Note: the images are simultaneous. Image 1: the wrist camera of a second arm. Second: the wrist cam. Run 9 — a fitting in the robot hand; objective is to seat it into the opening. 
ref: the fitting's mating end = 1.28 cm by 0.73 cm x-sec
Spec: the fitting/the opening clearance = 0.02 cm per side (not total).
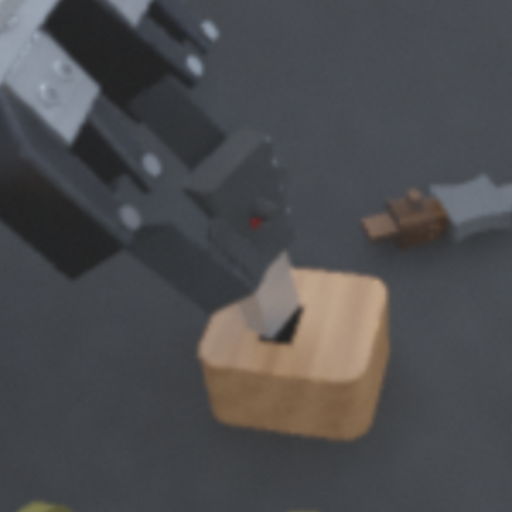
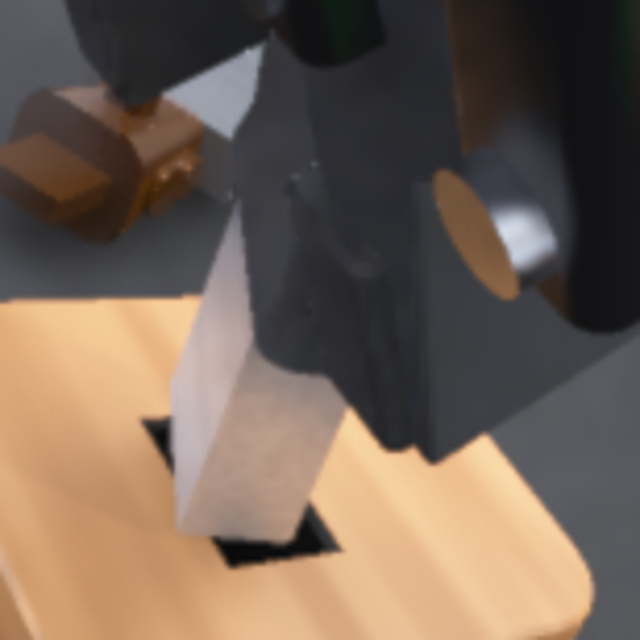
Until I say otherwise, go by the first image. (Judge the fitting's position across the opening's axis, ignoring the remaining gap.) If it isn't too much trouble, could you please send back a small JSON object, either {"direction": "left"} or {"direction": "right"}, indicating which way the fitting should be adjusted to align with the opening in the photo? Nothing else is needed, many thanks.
{"direction": "right"}

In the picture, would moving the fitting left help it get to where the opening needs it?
No

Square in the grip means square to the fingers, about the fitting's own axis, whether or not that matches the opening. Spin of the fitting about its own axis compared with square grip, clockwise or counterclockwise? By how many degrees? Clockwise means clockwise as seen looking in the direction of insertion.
clockwise, 26°

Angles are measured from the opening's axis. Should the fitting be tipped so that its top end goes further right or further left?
right

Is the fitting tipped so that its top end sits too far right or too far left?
left

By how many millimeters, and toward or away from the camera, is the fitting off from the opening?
0.7 mm away from the camera.

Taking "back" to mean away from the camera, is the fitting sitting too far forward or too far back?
too far back

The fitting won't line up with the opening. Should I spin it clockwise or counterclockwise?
Spin it 20° counterclockwise.

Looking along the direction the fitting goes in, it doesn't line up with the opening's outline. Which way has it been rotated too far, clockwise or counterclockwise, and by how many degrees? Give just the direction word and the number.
clockwise 20

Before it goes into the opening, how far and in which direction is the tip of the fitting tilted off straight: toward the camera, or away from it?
2° away from the camera
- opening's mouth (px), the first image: [281, 323]
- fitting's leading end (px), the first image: [274, 317]
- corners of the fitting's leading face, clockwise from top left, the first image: [276, 296], [299, 304], [271, 338], [249, 329]
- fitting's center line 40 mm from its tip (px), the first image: [235, 193]
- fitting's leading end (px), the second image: [225, 466]
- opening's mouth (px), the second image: [240, 484]
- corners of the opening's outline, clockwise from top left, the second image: [149, 423], [247, 415], [333, 546], [232, 561]
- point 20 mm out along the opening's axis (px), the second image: [347, 244]
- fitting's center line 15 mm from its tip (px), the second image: [292, 299]
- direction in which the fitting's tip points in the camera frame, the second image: [-0.38, 0.80, 0.46]
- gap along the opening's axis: 1.7 mm
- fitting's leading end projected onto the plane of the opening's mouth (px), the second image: [217, 486]
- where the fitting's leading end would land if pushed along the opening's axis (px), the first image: [275, 322]
